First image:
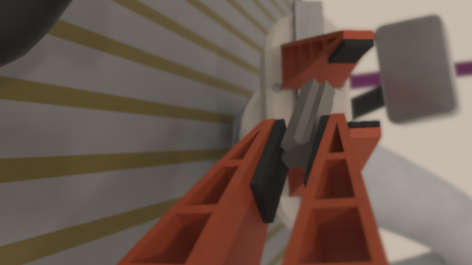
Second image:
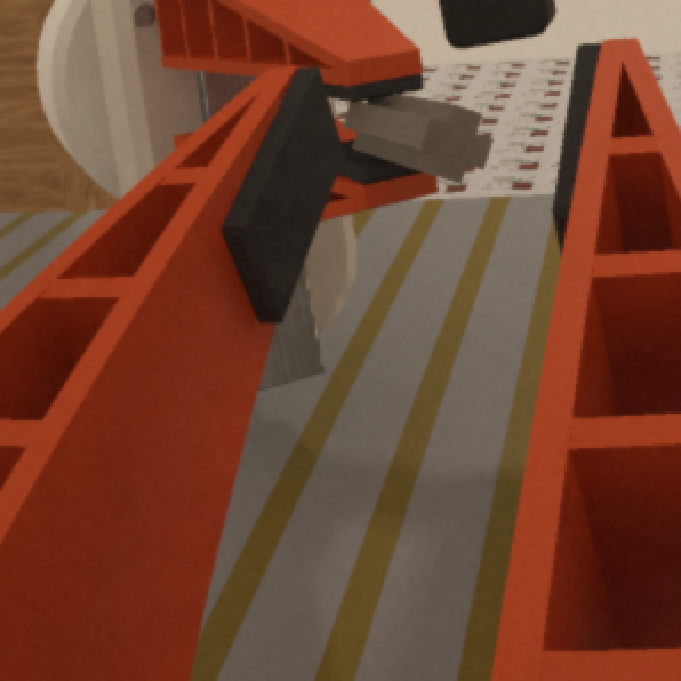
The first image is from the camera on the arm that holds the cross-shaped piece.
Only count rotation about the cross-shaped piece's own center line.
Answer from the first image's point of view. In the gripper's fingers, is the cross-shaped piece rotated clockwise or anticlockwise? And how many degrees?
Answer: 27° anticlockwise
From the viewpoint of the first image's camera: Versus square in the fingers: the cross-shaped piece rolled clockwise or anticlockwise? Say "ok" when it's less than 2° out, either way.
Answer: anticlockwise
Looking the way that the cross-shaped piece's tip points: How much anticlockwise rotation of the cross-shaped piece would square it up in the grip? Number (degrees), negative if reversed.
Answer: -27
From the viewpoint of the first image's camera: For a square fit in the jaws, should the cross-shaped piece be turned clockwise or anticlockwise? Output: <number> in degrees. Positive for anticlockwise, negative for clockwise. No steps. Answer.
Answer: -27
